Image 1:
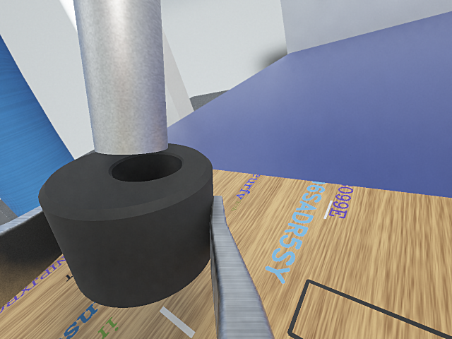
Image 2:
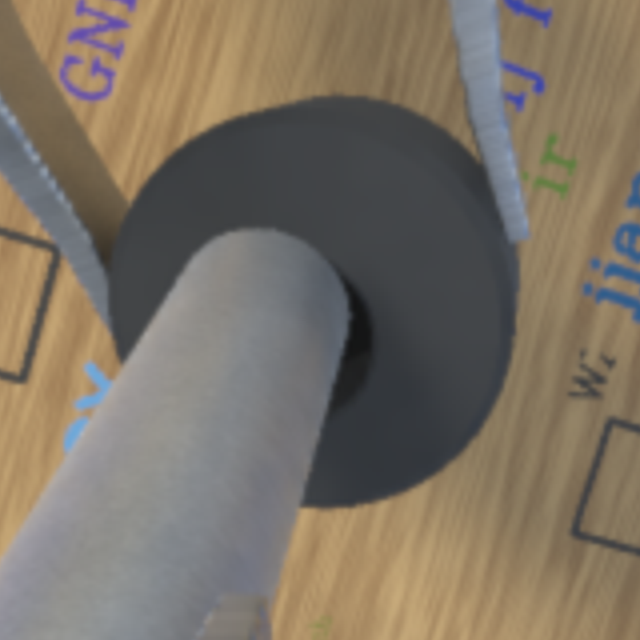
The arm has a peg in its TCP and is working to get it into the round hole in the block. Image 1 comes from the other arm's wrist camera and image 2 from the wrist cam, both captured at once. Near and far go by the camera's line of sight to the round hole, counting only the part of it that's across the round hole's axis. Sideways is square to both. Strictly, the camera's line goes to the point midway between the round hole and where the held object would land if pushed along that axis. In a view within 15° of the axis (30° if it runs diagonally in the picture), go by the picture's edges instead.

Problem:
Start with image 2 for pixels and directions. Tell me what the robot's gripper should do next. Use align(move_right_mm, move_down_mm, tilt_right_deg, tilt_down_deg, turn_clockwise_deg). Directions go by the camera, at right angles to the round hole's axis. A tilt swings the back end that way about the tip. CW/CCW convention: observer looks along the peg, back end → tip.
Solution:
align(0.2, 6.7, -2, -10, 0)
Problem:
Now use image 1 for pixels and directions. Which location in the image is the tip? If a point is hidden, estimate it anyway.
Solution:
(133, 148)
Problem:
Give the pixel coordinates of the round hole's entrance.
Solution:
(148, 164)
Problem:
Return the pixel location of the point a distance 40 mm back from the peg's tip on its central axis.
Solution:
(121, 25)
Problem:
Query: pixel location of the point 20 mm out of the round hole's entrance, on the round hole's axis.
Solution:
(139, 116)
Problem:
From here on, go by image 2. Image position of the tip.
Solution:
(264, 311)
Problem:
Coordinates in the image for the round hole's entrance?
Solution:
(282, 340)
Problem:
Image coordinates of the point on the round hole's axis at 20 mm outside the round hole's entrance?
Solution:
(253, 373)
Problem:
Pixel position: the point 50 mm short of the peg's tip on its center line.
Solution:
(188, 483)
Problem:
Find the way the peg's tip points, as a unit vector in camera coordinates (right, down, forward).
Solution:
[-0.01, -0.51, 0.86]
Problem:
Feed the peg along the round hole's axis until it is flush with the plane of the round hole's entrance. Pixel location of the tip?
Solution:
(277, 297)
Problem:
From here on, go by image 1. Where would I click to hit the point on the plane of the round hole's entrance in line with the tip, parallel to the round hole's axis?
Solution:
(138, 171)
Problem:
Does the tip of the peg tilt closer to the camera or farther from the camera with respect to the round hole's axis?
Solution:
closer
